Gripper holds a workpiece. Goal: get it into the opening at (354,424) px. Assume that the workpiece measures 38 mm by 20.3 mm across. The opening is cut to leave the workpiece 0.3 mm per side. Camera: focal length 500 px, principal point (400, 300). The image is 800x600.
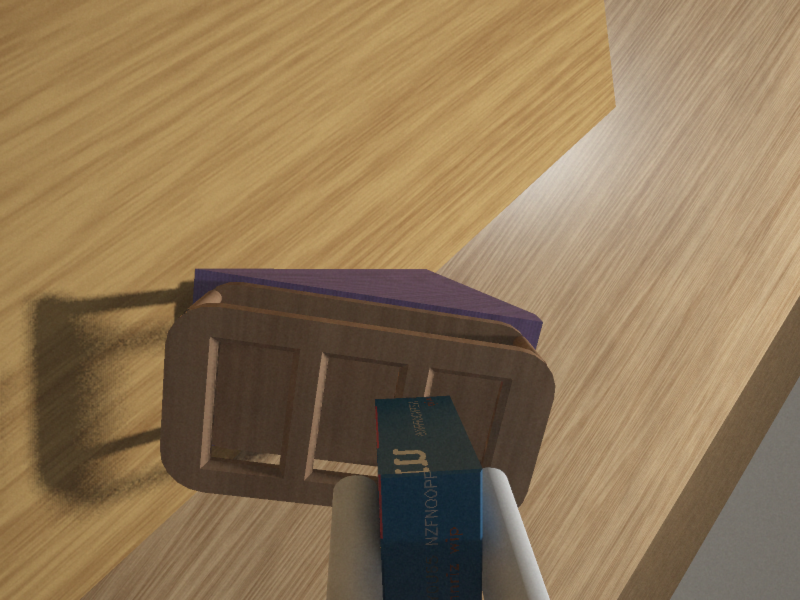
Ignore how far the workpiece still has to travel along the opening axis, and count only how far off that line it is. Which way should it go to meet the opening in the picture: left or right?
Left

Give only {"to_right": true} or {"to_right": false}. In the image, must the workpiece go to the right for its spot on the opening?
{"to_right": false}

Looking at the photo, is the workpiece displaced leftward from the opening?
No

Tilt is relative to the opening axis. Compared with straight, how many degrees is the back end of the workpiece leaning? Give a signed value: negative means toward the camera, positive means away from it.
-6°

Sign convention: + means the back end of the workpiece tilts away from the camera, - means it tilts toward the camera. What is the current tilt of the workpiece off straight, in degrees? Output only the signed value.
-6

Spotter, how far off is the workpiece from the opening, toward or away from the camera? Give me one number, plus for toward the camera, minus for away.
-5.4 mm

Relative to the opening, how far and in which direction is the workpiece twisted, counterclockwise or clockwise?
It's twisted 11° counterclockwise.
